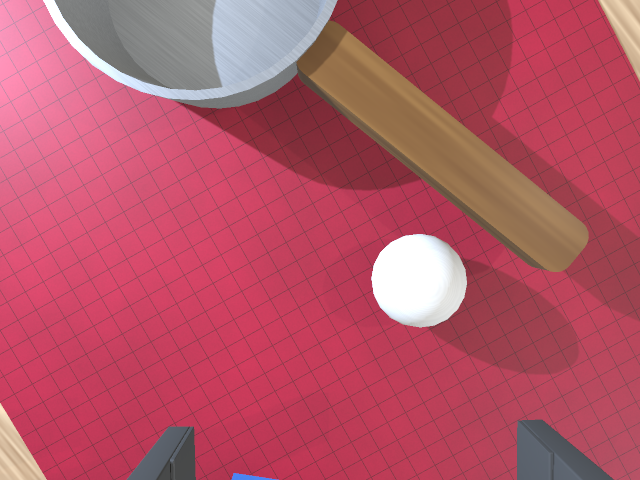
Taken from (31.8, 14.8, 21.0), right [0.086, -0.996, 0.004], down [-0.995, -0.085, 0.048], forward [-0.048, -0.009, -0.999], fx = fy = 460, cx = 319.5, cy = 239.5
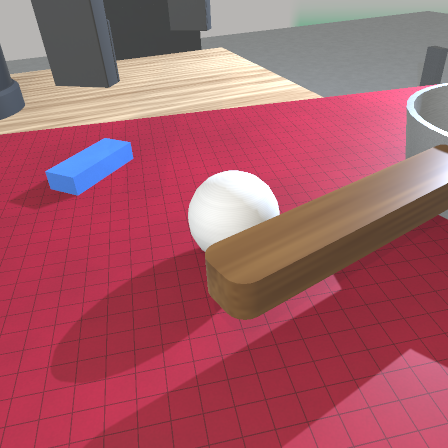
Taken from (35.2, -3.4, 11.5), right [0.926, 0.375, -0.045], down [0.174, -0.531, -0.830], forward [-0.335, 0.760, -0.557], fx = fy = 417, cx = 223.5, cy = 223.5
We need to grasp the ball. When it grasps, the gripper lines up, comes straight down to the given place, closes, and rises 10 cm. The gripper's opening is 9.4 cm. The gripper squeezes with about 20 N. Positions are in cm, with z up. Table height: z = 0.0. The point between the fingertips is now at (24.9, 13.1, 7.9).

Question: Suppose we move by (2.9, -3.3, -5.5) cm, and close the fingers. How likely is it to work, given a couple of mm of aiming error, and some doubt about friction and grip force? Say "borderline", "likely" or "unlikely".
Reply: borderline
